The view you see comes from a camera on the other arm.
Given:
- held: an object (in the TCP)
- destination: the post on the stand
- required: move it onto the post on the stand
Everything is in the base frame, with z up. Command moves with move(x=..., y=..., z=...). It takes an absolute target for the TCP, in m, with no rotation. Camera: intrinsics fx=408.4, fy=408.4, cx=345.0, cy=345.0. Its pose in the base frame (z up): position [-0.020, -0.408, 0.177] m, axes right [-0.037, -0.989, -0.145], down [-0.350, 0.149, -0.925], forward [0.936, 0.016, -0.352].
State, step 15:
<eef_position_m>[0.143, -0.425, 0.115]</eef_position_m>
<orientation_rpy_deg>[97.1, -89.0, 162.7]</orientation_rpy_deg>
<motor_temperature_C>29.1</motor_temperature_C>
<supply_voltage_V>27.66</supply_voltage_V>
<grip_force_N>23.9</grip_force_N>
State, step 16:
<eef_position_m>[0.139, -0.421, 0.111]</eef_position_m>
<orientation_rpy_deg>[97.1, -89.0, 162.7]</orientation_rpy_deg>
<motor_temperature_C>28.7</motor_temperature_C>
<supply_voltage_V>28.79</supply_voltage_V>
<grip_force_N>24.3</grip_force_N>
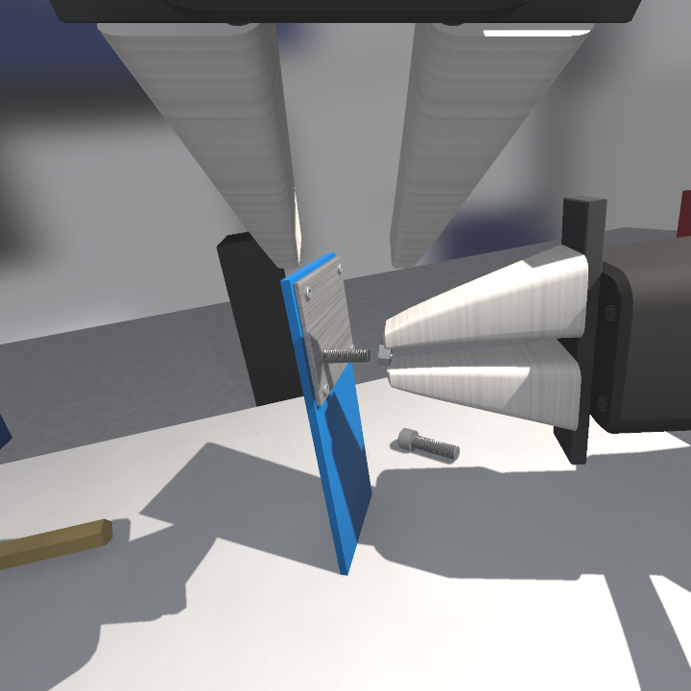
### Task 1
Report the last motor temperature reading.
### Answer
28.7 C
